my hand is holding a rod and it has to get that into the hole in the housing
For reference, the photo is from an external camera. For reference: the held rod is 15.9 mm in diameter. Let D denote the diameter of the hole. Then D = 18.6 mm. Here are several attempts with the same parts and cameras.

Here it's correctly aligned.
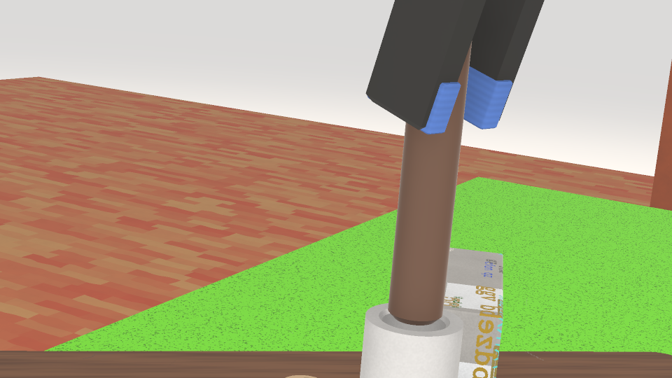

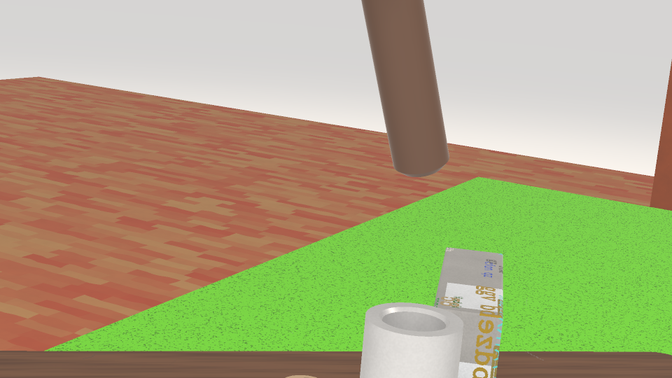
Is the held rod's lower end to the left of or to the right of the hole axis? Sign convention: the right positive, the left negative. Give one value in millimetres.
-2
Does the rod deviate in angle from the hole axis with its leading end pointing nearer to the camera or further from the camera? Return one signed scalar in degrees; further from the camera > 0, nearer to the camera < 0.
16
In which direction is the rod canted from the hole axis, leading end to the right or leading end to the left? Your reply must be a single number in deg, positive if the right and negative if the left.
14

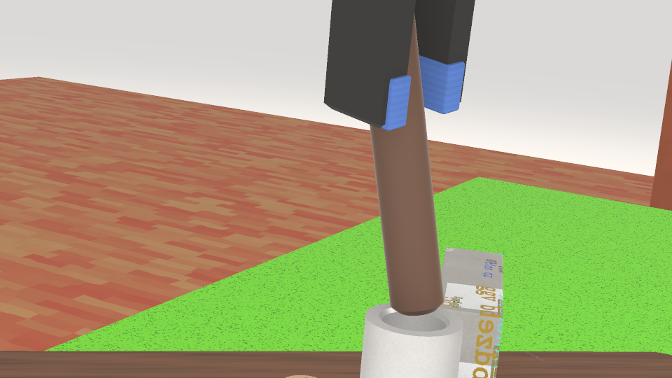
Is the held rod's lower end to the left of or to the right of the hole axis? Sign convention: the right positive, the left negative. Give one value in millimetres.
1
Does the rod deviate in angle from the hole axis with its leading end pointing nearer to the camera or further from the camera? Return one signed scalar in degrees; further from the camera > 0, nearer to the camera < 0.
2
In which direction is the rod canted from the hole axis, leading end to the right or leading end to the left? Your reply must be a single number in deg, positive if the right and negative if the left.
11

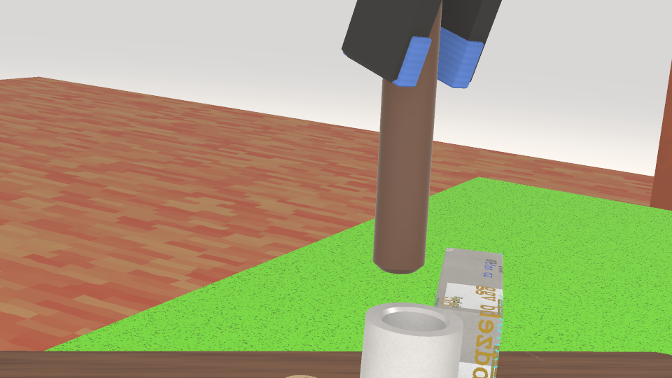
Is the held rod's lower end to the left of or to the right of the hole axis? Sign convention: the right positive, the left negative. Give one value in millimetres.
-6
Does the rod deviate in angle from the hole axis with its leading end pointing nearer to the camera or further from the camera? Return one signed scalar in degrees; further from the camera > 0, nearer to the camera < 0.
3
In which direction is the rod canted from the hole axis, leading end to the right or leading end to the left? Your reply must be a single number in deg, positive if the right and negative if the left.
2

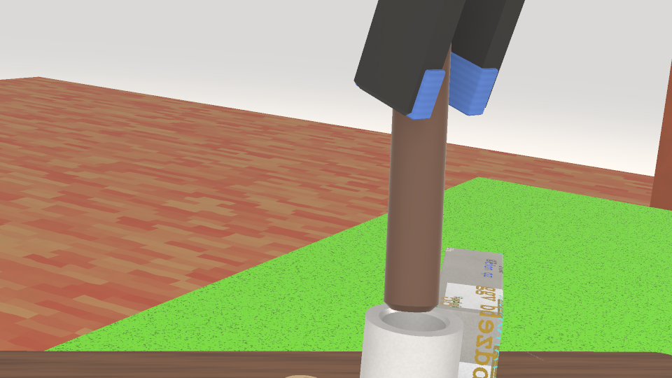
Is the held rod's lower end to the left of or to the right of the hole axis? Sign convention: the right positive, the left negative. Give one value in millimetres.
-1
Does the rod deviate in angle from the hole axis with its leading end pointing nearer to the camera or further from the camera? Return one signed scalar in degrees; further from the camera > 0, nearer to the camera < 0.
-10
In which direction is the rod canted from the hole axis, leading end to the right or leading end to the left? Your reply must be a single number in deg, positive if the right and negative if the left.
3

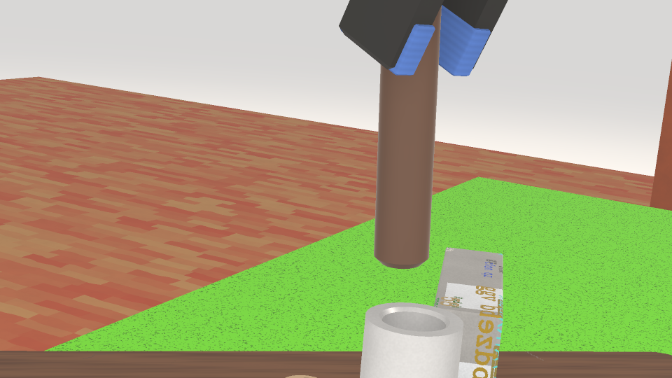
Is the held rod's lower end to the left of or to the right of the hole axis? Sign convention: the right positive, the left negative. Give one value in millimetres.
-5
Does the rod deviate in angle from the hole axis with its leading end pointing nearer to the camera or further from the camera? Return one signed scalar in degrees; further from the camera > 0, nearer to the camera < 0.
3
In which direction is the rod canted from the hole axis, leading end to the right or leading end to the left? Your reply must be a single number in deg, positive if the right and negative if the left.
3

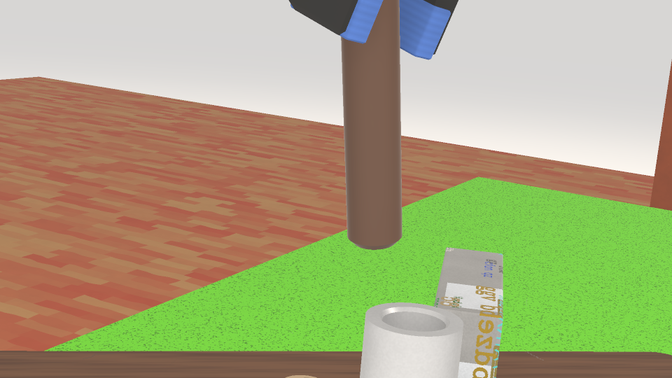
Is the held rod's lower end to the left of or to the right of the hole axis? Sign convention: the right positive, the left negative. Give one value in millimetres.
-14
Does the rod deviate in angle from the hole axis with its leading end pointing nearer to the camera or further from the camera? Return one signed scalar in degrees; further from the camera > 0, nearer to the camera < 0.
8
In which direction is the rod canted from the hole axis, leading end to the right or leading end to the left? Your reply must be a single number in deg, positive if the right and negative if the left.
6

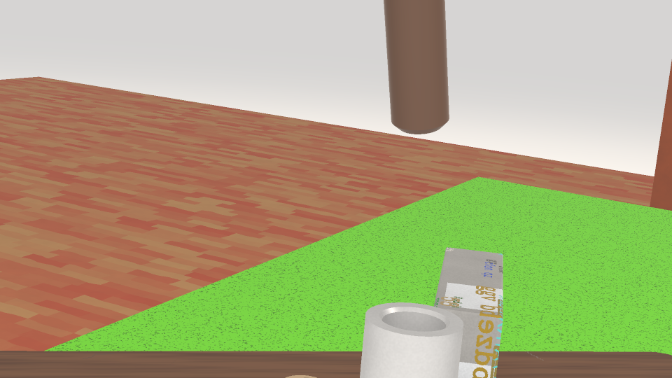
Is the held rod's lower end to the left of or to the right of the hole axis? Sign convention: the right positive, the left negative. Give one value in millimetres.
-4
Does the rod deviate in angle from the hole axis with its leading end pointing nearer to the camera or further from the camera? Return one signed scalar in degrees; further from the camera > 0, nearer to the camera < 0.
14
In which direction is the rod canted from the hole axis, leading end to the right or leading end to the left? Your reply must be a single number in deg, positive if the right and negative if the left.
8
